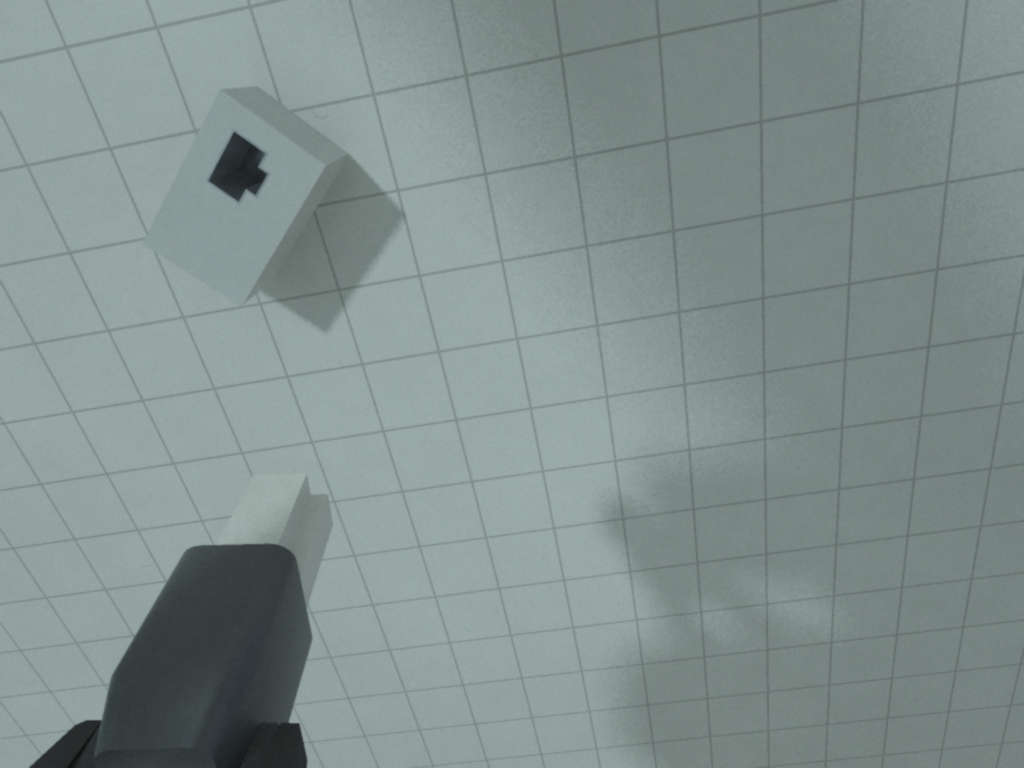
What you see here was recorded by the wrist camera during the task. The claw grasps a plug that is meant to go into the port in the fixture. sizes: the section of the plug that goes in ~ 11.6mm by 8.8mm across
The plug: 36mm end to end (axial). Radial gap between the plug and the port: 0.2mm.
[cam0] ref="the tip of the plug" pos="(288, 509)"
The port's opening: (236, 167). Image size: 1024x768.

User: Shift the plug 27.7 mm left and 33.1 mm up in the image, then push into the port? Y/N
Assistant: No. Tilt the plug's back end 3 degrees left, pivoting on its leading end. Turn it 37 degrees clockwise, as seen from its back end. Then make that move, and guide it straight in.

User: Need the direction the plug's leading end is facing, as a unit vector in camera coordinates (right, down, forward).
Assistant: [-0.04, -0.47, 0.88]

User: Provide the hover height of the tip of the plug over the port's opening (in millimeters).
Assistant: 68.5

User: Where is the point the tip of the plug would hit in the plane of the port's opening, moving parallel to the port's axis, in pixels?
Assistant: (386, 321)
